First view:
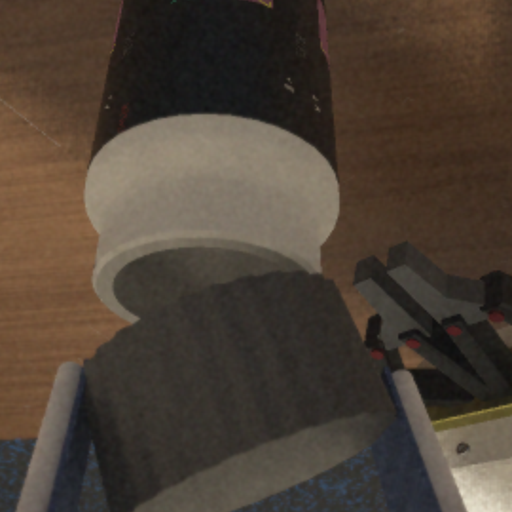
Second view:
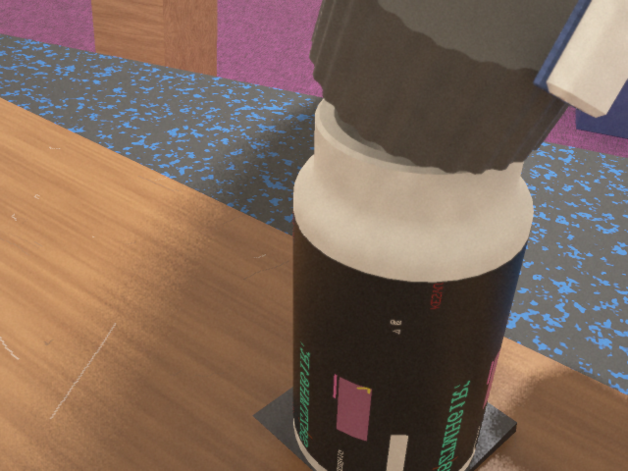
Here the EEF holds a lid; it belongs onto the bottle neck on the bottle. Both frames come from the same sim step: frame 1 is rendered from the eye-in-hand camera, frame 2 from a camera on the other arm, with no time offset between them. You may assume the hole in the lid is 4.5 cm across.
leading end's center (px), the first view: [214, 342]
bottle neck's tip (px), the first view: [207, 295]
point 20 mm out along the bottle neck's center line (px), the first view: [201, 399]
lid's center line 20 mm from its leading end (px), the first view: [252, 450]
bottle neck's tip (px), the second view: [421, 115]
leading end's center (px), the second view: [432, 76]
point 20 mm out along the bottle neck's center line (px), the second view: [432, 20]
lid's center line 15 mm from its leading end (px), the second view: [462, 14]
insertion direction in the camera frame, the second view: [-0.02, 0.80, 0.59]
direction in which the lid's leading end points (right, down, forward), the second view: [-0.23, 0.57, 0.79]
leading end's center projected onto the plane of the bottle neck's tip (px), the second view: [426, 118]
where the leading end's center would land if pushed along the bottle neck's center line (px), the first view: [216, 296]
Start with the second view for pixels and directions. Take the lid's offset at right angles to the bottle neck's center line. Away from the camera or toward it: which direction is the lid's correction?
Away from the camera.
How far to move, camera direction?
1.4 mm away from the camera.
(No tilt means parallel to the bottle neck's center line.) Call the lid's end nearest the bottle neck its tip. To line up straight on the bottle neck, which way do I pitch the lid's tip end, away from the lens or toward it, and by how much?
Toward the lens, 16°
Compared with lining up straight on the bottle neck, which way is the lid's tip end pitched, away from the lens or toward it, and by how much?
Away from the lens, 16°
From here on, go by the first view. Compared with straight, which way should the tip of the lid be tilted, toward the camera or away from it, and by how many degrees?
Away from the camera, 2°
